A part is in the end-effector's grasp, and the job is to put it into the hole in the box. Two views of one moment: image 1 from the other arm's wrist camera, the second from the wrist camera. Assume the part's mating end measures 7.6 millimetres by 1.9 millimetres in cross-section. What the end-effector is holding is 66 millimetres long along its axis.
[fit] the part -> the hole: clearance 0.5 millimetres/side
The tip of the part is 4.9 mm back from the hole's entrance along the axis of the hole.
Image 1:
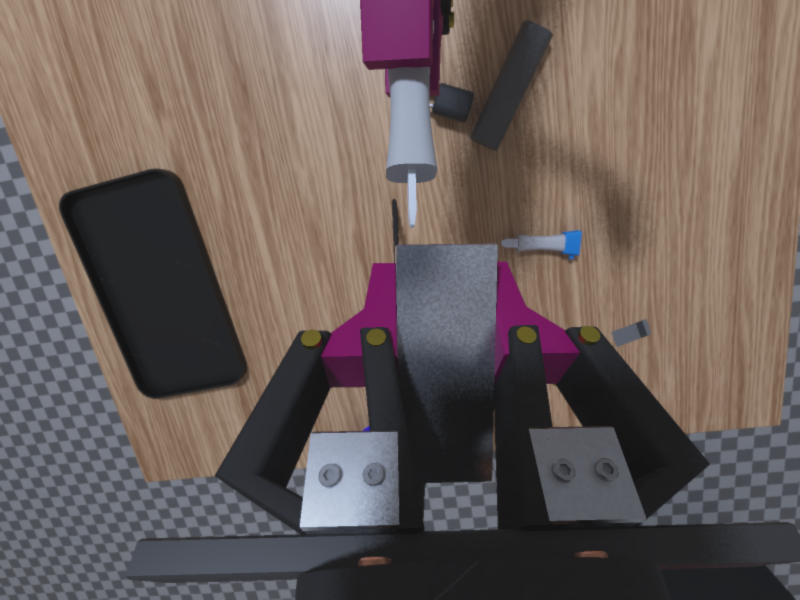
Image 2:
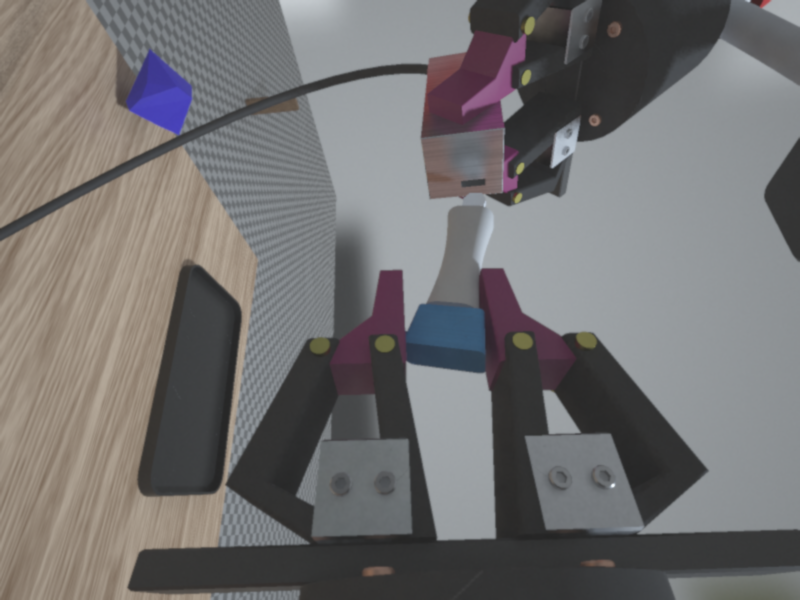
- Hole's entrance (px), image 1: (416, 244)
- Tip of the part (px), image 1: (412, 226)
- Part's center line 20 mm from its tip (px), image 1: (410, 152)
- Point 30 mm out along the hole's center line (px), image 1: (415, 129)
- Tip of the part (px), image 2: (475, 194)
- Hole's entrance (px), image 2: (473, 183)
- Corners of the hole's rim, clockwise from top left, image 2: (460, 180), (485, 178), (485, 185), (461, 187)
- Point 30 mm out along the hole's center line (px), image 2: (475, 241)
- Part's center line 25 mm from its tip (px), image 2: (465, 244)
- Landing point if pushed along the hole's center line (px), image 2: (475, 185)
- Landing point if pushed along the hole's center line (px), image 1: (412, 244)
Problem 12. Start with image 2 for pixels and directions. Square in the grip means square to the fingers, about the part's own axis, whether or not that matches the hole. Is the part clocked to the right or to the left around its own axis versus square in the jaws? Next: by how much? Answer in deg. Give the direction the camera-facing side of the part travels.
11.0° left
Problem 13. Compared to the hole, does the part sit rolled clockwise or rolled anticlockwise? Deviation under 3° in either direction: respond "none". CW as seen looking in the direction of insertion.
none
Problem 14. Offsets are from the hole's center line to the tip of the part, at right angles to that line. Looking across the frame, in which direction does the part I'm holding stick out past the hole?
To the right.
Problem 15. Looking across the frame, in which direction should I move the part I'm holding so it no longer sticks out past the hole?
To the left.
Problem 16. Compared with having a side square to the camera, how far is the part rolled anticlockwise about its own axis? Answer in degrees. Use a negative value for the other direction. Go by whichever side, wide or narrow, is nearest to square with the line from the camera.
10.6
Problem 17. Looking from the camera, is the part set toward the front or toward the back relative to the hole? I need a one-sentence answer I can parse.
It is set toward the back.
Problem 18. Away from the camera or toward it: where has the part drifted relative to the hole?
Away from it
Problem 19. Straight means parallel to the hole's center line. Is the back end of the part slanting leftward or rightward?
It slants leftward.
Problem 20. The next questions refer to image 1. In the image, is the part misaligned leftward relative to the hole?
Yes
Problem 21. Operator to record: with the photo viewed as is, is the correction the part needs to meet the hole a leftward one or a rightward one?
Rightward
